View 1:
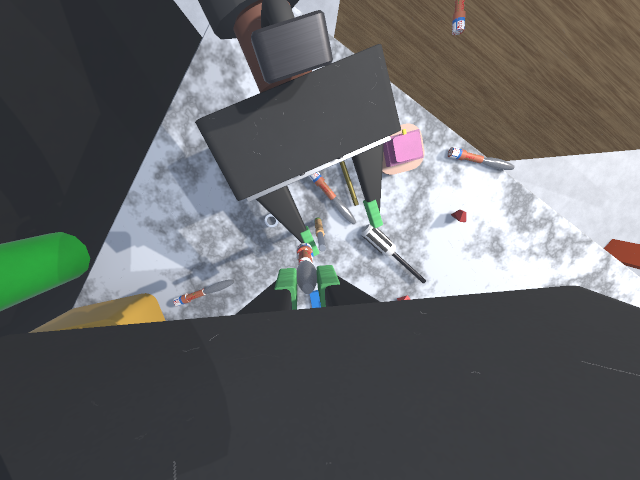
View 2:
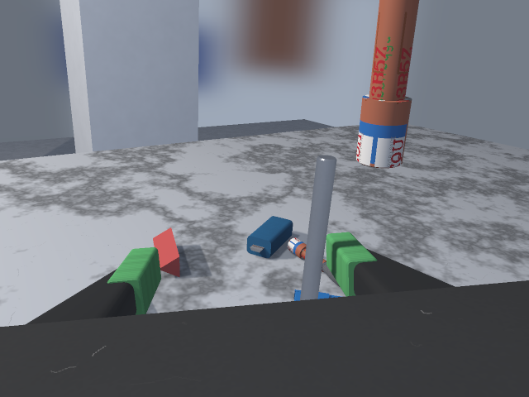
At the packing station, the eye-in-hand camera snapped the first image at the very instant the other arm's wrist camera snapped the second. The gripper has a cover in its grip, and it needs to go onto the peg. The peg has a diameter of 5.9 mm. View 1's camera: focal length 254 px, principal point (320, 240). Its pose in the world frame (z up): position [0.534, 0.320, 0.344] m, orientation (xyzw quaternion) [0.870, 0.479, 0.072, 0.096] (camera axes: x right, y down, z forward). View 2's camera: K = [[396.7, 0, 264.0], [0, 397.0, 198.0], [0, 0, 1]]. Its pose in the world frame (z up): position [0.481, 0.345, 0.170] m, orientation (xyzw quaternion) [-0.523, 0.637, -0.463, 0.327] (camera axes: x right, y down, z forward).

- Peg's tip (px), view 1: (322, 248)
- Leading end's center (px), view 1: (304, 250)
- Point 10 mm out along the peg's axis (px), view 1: (322, 251)
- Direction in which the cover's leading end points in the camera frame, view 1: [-0.08, -0.17, 0.98]
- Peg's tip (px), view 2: (327, 157)
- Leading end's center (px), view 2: (378, 161)
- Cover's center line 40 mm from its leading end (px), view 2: (398, 7)
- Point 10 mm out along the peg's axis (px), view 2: (331, 123)
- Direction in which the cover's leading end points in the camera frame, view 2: [0.00, 0.92, 0.40]
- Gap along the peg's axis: 0.6 mm
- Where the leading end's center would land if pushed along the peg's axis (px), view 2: (378, 163)
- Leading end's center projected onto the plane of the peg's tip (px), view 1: (304, 250)
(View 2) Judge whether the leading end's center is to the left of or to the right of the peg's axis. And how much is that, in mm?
Right, 14.9 mm
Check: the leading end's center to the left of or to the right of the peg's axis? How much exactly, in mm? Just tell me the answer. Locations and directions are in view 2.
Right, 14.9 mm
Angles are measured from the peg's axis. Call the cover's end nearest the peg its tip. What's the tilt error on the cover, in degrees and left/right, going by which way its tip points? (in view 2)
2.8° right
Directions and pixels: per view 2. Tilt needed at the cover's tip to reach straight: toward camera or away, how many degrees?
Toward, 3.4°
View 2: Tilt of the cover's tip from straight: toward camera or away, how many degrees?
Away, 3.4°
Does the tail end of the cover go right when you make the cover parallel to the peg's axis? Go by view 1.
No
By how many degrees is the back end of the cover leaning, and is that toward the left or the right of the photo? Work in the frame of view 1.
2.6°, toward the right.
